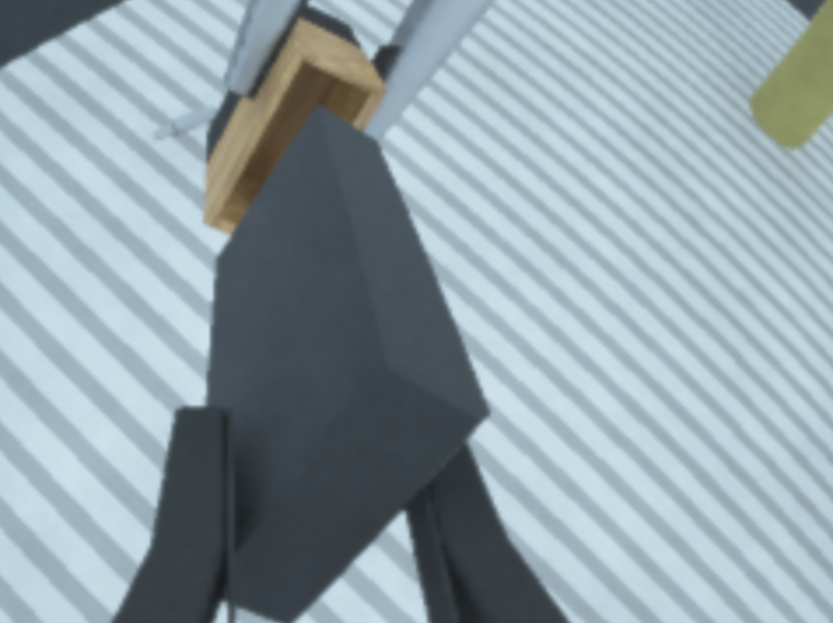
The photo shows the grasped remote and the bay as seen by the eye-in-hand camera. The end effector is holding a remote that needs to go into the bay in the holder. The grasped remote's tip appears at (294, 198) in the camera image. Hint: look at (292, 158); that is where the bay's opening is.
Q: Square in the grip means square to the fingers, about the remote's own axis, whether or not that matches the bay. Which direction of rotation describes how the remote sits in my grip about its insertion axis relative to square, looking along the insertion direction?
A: Clockwise
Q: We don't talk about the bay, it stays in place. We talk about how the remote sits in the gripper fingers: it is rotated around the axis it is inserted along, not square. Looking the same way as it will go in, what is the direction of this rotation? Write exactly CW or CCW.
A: CW
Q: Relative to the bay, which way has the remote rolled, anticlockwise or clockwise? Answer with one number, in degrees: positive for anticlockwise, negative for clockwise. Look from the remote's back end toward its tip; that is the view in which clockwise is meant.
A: -5
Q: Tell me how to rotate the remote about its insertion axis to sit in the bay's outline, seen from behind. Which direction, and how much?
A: Counterclockwise, 5 degrees
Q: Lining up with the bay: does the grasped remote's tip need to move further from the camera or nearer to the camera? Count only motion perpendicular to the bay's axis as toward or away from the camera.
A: Nearer
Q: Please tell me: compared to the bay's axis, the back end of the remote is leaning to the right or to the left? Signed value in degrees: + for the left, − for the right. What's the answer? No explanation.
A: 1
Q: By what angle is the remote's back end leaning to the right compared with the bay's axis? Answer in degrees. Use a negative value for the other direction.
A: -1
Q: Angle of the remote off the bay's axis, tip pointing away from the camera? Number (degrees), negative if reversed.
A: 4
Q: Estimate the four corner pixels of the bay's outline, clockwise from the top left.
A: (303, 61), (372, 95), (282, 248), (217, 220)
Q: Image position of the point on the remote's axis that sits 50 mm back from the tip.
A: (307, 295)
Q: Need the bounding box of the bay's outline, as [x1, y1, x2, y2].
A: [217, 61, 372, 248]
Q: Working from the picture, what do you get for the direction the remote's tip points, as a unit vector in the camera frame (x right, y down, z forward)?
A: [0.03, -0.54, 0.84]
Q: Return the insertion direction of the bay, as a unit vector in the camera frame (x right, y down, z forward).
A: [0.00, -0.59, 0.81]
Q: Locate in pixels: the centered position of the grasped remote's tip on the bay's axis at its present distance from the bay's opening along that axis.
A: (298, 187)
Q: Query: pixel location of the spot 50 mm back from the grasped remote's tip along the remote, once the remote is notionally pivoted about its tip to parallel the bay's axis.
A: (313, 309)
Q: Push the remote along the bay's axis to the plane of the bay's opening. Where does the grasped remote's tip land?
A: (289, 169)
